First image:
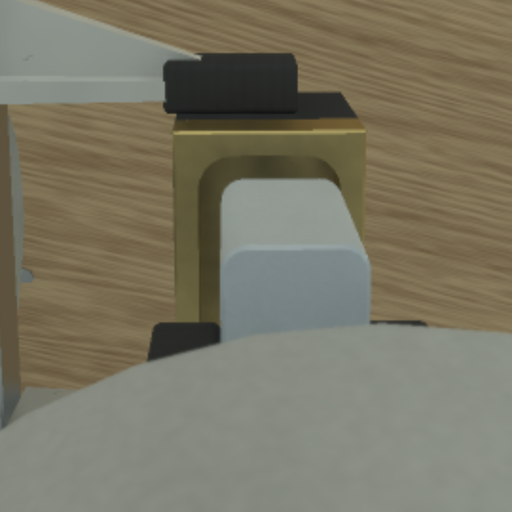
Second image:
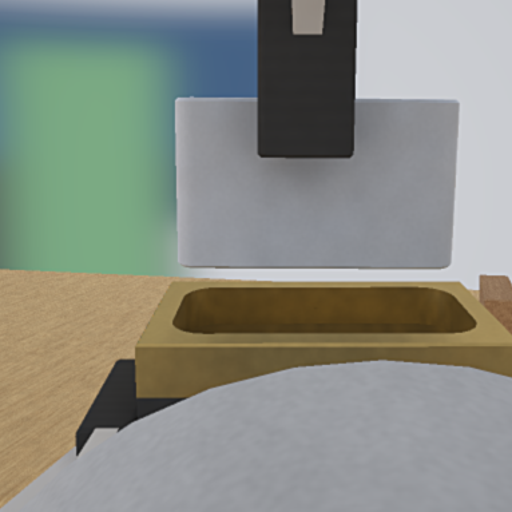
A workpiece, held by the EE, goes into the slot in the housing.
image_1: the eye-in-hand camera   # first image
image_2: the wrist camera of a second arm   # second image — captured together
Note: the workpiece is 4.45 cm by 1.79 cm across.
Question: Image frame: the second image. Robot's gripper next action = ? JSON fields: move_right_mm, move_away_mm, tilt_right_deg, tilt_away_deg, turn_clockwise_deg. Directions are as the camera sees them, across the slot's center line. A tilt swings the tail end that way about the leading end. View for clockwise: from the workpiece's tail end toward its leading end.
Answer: {"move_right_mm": 1.7, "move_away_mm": -1.2, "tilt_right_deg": 0, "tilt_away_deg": 0, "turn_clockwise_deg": 0}

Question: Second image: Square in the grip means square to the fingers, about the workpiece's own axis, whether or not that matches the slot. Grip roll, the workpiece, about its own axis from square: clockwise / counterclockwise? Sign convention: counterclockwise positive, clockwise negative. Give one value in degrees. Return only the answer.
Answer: 0
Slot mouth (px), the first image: (269, 303)
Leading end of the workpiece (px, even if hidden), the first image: (281, 319)
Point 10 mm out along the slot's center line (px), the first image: (272, 332)
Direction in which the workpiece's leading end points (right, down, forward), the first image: [0.00, -0.16, 0.99]
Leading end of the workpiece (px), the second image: (312, 254)
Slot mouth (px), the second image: (321, 307)
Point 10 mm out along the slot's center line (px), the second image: (322, 251)
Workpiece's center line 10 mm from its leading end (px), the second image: (313, 197)
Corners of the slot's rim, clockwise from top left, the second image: (188, 287), (446, 286), (487, 333), (166, 333)
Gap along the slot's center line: 9.1 mm
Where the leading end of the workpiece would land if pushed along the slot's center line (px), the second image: (312, 305)
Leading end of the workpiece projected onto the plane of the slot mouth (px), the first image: (277, 293)

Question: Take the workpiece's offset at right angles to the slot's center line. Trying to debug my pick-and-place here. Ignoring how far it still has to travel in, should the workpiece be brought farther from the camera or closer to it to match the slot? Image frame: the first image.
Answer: Farther

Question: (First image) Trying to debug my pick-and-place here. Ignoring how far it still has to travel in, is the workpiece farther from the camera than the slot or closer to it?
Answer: Closer
